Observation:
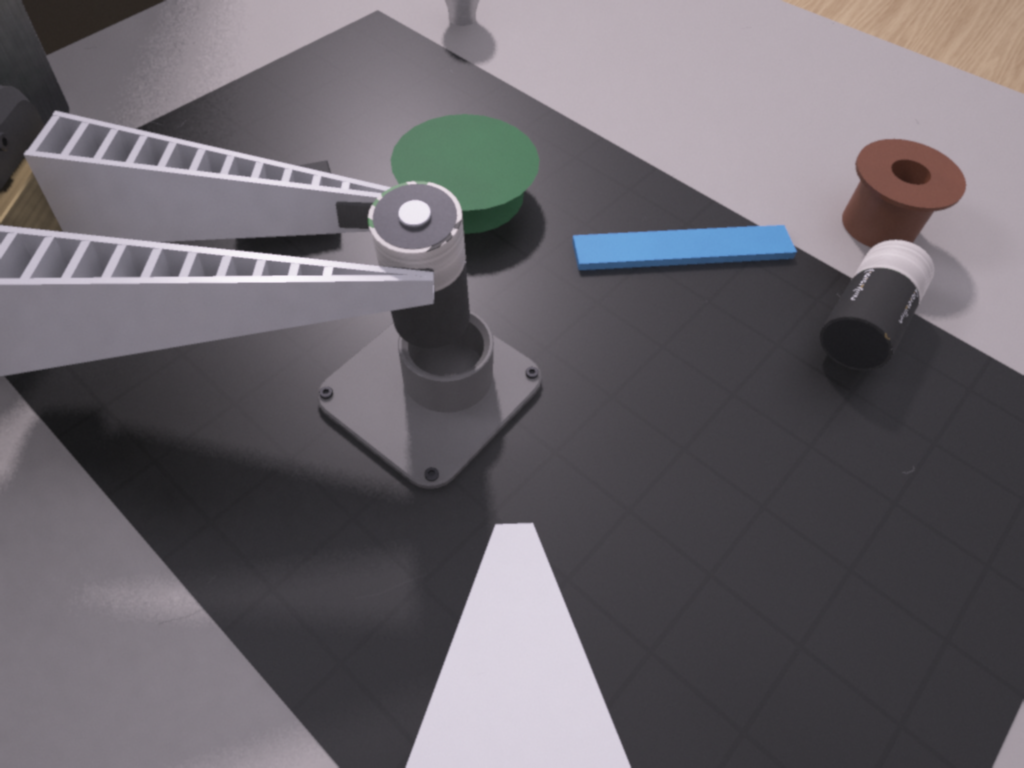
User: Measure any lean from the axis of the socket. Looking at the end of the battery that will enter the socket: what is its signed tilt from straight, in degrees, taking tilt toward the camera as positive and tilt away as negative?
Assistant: -6°
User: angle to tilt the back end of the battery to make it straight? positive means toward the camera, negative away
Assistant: -6°
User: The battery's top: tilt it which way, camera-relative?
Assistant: Away from the camera.
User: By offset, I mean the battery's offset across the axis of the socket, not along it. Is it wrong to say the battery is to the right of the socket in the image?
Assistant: Yes
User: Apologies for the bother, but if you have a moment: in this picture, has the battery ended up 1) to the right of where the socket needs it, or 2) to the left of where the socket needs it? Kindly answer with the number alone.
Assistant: 2
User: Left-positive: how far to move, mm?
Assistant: -4 mm
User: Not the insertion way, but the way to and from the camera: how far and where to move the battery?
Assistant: 4 mm closer to the camera
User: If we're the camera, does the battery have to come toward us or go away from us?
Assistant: toward us
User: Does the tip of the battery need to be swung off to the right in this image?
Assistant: No.
